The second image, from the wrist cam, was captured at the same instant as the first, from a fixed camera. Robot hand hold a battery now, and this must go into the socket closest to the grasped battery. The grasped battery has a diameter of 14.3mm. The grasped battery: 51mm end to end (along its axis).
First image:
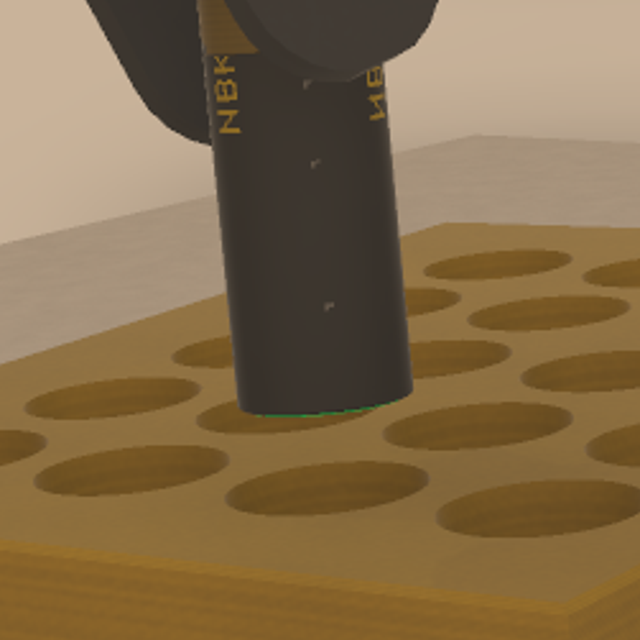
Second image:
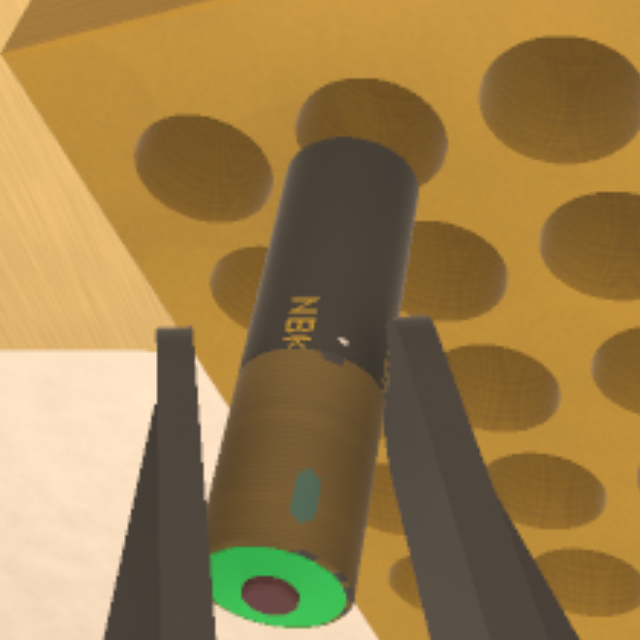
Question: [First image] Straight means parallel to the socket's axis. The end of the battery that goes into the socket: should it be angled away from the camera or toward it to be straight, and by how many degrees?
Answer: Away from the camera, 3.8°
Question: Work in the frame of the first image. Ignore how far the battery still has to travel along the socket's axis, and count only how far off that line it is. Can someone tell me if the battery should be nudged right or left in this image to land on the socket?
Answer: It should be nudged left.
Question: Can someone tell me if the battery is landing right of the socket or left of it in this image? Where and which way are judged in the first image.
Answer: It's landing right of it.
